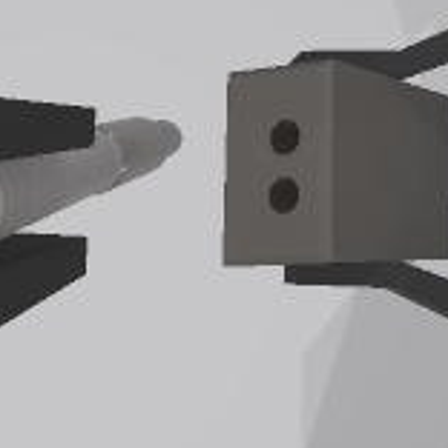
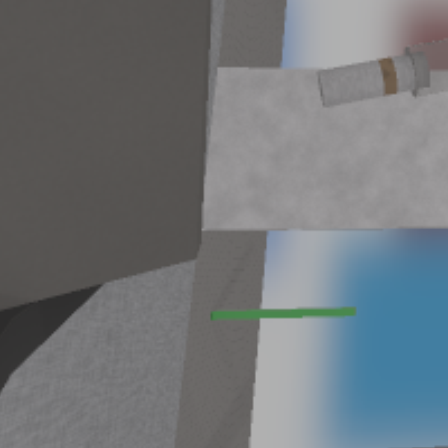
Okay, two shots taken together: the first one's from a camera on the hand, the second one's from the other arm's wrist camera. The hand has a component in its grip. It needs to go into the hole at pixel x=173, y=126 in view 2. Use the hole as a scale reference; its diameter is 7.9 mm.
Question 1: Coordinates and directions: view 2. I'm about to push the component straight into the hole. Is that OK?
Not yet. Swing the component's rear end 6° toward the bottom of the picture and 33° further from the camera, pivoting on its tip. Shift the component 4.0 mm toward the bottom of the picture and 3.6 mm nearer to the camera. Then slide it straight in.
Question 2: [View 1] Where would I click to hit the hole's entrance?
[284, 137]
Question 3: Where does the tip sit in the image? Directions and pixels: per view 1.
[162, 138]
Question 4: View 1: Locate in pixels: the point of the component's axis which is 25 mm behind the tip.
[125, 150]
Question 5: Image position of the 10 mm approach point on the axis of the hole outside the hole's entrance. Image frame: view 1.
[254, 132]
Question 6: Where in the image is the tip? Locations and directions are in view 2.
[320, 89]
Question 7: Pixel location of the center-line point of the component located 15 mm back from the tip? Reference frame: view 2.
[397, 74]
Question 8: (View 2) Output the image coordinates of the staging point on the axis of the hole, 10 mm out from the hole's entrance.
[232, 120]
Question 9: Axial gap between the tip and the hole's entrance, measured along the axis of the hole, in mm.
30.7 mm
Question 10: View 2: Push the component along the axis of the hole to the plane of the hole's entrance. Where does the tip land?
[160, 101]
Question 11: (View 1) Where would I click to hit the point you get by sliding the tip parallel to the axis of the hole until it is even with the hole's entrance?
[268, 153]
